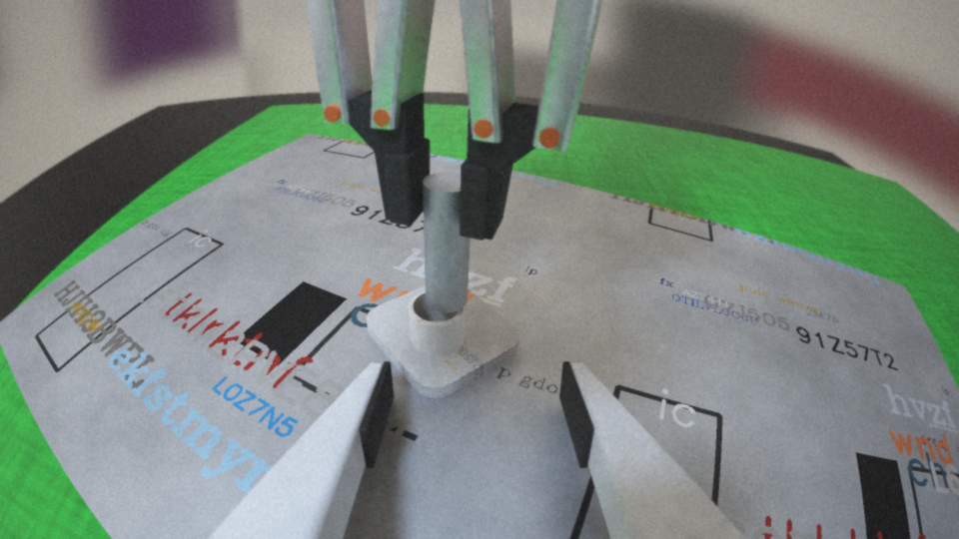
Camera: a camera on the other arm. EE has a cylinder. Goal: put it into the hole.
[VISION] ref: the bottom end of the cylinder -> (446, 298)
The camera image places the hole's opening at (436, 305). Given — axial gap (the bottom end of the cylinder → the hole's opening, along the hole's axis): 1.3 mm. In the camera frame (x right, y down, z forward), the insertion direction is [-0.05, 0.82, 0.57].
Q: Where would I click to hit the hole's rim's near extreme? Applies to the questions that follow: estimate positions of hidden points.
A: (436, 322)
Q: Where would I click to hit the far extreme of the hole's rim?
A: (436, 290)
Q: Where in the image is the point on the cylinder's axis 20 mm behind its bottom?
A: (446, 248)
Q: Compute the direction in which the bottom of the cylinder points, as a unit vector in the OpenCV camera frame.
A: [-0.05, 0.82, 0.57]
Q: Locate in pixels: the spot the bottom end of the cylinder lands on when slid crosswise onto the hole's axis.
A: (436, 302)
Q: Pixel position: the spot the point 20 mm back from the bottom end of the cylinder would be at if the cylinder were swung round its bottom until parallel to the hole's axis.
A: (446, 248)
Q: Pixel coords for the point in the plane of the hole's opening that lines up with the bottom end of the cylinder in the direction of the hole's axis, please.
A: (446, 301)
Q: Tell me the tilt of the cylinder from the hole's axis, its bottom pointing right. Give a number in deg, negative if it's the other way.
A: 0
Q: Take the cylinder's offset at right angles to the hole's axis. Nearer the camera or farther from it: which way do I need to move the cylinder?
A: Nearer the camera.
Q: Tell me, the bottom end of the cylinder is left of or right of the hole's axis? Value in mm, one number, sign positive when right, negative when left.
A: 3.3
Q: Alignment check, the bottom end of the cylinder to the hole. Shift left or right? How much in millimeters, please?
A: 3.3 mm left
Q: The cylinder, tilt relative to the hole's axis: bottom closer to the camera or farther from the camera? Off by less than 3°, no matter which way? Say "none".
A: none
